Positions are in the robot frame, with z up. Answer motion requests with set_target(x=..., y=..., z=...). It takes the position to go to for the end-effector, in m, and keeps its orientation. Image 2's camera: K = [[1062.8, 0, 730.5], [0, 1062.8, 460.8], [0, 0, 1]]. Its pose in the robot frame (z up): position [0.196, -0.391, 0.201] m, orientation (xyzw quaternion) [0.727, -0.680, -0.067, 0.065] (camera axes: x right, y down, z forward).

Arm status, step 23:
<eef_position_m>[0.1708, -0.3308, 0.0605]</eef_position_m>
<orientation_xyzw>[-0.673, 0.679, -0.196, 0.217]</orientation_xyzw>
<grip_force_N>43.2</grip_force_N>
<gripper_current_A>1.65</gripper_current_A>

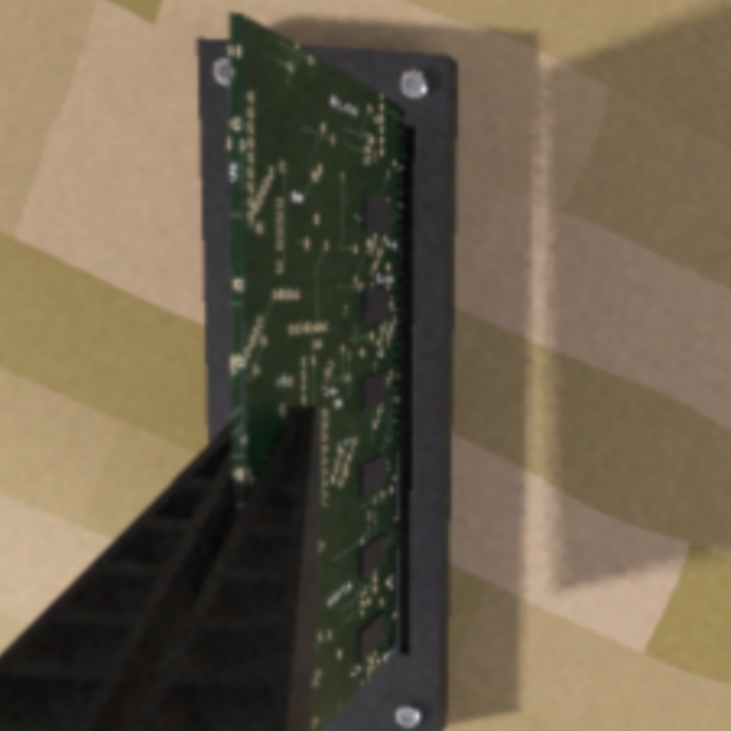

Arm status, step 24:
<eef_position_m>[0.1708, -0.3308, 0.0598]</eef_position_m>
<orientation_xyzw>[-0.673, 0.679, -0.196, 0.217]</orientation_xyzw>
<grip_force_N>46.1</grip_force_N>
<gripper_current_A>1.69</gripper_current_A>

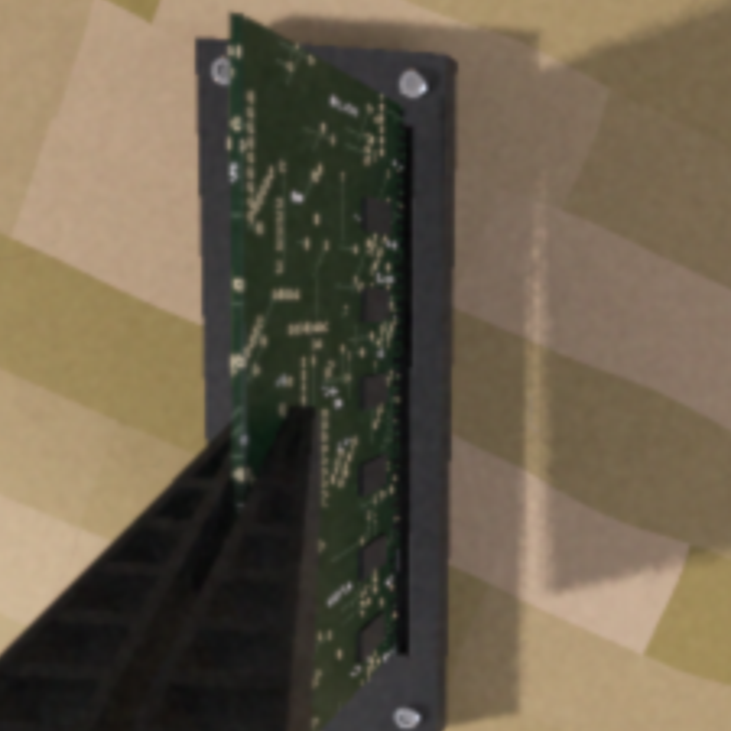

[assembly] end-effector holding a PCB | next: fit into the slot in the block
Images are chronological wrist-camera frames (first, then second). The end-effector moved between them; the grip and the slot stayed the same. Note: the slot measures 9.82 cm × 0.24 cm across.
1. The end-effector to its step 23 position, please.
set_target(x=0.1708, y=-0.3308, z=0.0605)
